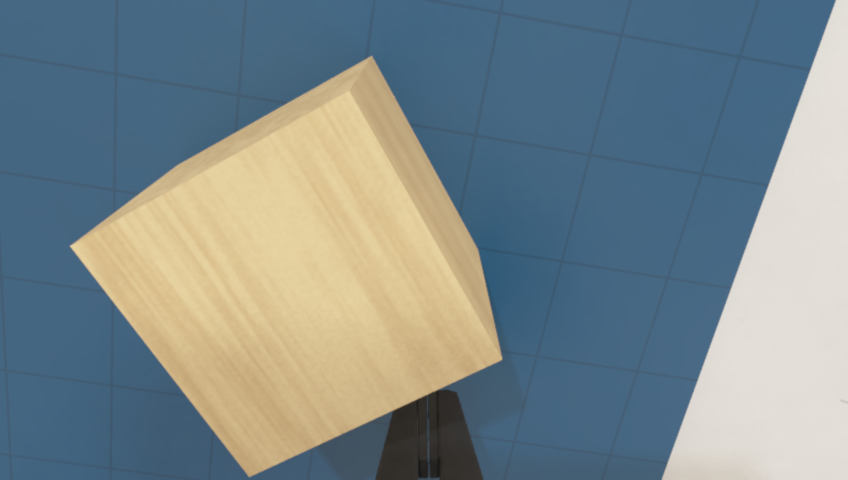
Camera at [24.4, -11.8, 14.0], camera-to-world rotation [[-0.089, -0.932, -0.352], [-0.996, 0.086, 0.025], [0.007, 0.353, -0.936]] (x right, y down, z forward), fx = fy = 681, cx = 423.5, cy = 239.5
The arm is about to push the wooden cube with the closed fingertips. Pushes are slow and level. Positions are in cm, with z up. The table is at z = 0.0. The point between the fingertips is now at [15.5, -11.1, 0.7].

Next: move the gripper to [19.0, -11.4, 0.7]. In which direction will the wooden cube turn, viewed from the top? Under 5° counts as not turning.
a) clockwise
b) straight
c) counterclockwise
c
